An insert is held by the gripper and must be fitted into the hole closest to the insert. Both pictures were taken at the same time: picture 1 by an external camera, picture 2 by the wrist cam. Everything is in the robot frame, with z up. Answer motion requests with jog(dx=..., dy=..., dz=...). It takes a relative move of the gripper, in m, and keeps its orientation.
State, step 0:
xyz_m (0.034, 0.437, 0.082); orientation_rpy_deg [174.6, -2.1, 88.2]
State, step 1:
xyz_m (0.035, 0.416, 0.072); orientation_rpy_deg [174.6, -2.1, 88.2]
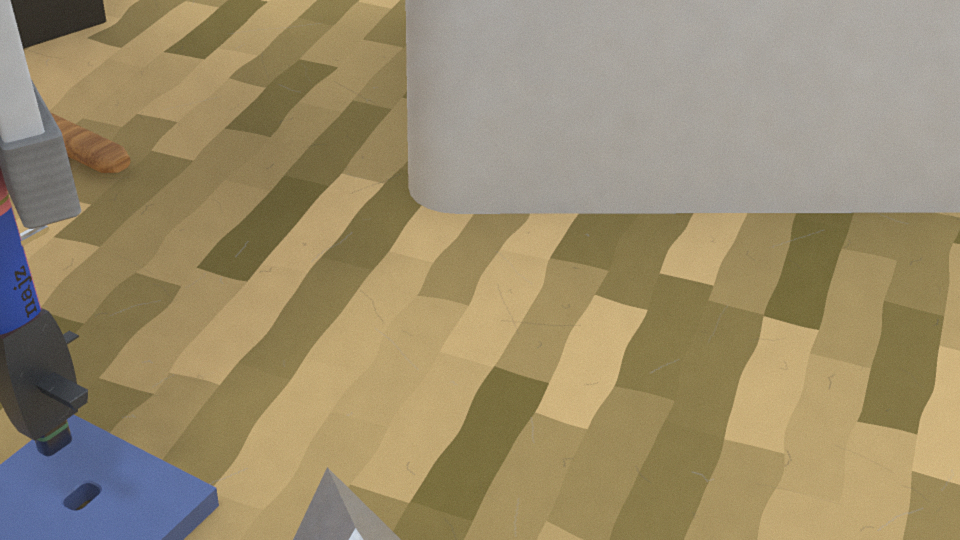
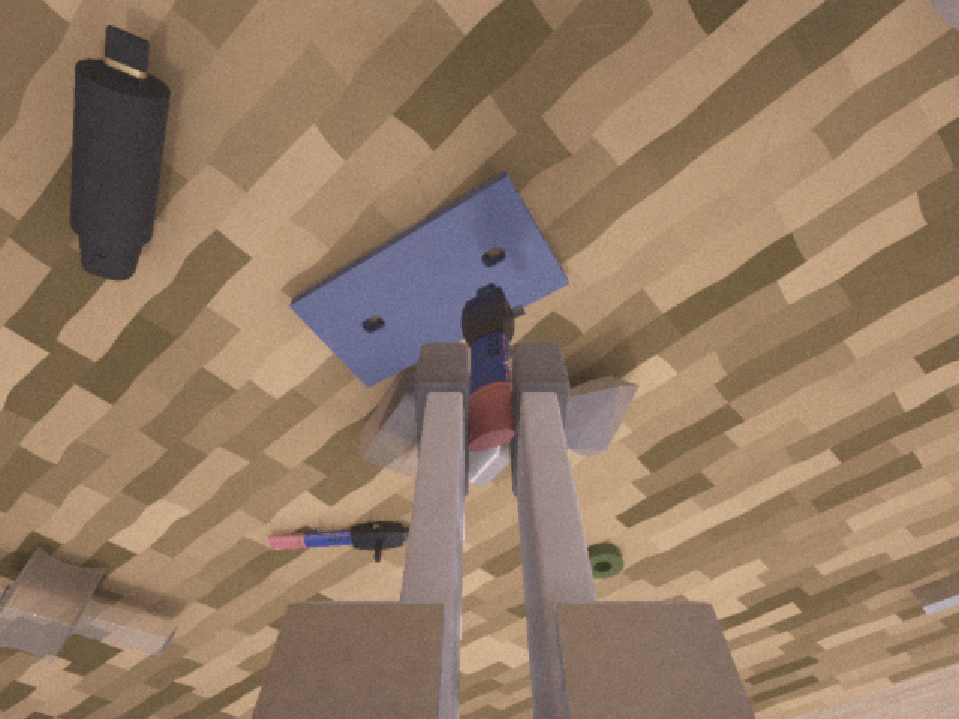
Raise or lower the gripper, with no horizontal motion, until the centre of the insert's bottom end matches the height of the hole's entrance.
jog(dx=0.000, dy=0.000, dz=-0.016)
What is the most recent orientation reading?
[174.6, -2.1, 88.2]
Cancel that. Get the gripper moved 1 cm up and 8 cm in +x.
jog(dx=0.080, dy=0.000, dz=0.010)
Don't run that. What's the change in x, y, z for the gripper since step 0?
(0.001, -0.021, -0.010)
